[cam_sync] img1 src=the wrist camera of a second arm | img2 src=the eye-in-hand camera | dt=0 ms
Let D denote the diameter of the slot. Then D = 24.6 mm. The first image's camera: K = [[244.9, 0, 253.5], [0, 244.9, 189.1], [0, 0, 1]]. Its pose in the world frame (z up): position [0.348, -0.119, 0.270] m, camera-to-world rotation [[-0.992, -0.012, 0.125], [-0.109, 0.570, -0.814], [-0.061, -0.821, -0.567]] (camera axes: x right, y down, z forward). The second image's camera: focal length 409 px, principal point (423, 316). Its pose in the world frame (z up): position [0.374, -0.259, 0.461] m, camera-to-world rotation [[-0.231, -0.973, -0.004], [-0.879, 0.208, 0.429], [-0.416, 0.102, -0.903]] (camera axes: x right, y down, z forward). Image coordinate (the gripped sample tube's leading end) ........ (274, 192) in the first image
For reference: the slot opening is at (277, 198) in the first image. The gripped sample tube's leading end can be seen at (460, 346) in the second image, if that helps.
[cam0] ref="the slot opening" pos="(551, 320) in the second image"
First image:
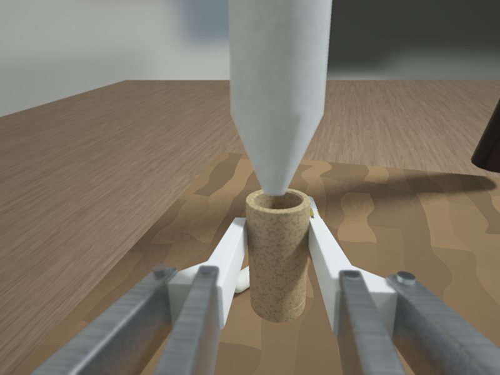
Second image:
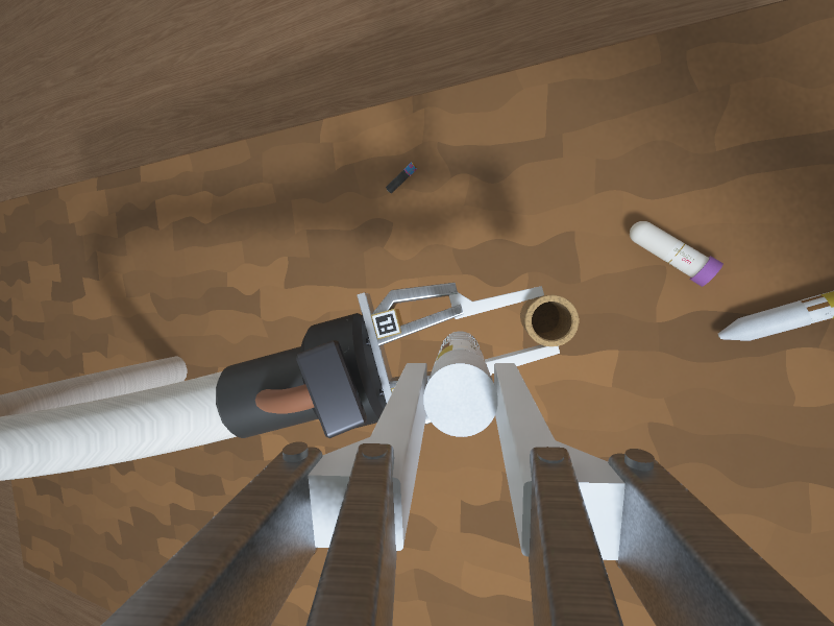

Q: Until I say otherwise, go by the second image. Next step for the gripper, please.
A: Swing the gripped sample tube's back end 6° left, pivoting on its tip. Move the gripped sample tube 55 mm right and 14 mm up in the image. Then slide it straight in.
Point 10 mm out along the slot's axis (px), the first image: (277, 179)
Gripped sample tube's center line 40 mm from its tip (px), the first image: (279, 12)
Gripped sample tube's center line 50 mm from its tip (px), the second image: (460, 359)
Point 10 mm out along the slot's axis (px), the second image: (553, 321)
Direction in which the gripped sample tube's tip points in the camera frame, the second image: [0.09, -0.05, 0.99]
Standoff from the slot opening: 25 mm
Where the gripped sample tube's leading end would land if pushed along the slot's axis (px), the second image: (463, 341)
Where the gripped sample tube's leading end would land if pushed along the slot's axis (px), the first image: (274, 273)
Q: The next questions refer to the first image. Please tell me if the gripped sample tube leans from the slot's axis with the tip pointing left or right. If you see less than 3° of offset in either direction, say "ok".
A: ok
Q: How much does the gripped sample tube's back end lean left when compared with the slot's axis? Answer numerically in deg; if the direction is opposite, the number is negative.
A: -2
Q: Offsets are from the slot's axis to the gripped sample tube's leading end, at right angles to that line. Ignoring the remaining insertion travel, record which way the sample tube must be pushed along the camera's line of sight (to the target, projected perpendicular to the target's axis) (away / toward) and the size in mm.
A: Away, 57 mm
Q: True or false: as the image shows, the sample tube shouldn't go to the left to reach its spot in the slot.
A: True
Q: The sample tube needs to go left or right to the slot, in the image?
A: Right
